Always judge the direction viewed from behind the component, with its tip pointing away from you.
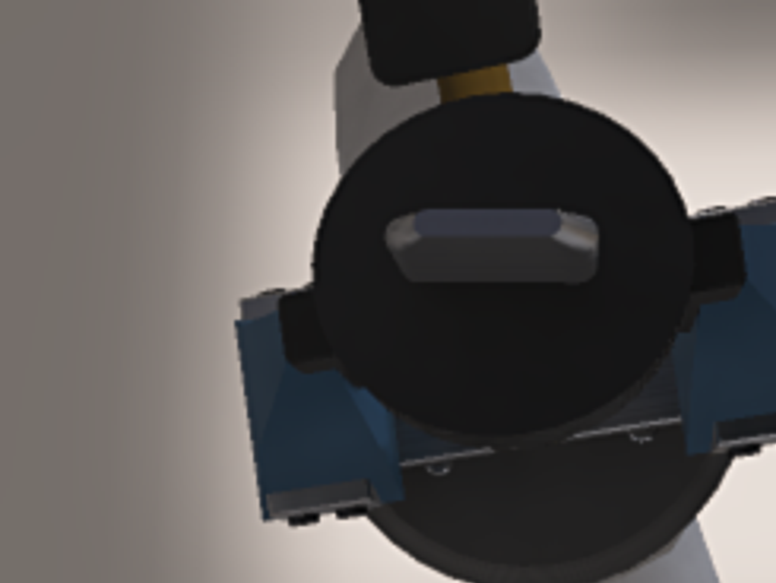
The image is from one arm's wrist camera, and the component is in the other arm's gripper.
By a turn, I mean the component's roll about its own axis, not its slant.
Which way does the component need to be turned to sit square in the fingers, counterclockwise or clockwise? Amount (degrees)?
10.8° clockwise
